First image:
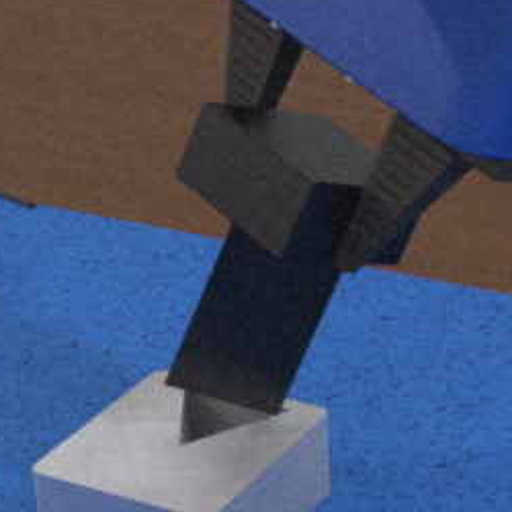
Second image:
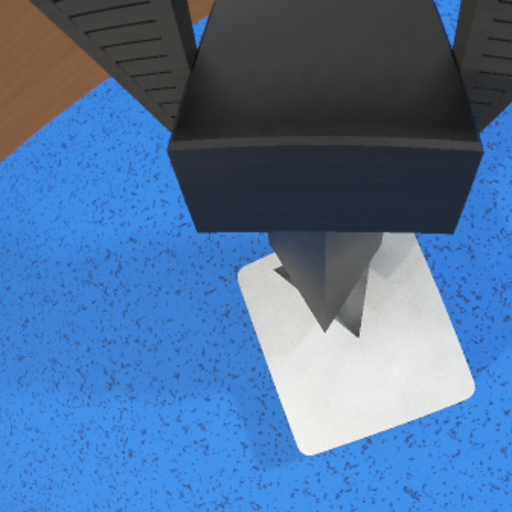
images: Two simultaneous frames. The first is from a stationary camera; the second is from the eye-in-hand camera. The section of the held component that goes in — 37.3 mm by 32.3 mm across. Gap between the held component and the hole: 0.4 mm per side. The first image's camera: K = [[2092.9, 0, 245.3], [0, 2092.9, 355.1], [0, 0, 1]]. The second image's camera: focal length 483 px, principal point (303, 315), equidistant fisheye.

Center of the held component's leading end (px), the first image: (215, 383)
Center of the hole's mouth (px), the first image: (218, 413)
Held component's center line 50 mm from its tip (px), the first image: (277, 241)
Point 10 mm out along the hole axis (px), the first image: (216, 384)
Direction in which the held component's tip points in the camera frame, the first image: [-0.37, 0.85, 0.38]
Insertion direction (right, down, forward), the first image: [0.06, 0.89, 0.46]
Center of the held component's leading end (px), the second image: (325, 271)
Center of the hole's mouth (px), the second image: (334, 277)
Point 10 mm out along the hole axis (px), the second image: (328, 272)
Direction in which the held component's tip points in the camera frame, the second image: [0.04, 0.43, 0.90]
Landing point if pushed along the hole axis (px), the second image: (331, 275)
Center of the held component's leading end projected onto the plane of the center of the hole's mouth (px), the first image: (217, 411)
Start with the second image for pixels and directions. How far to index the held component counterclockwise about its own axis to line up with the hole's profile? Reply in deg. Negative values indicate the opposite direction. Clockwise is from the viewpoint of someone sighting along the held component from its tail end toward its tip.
19
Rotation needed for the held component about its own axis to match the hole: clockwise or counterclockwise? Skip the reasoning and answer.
Counterclockwise
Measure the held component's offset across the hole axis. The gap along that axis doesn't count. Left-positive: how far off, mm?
1.1 mm
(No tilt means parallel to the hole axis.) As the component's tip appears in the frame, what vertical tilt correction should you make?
Tip tilted up
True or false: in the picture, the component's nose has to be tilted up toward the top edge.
True
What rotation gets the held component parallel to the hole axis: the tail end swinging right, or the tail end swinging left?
Left
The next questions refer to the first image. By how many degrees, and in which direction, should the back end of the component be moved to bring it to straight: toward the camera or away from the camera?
2°, toward the camera
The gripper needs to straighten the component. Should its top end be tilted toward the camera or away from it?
toward
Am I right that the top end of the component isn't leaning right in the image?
No
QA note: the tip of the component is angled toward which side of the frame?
Left
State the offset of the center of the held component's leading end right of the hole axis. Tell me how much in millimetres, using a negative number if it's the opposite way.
-0.2
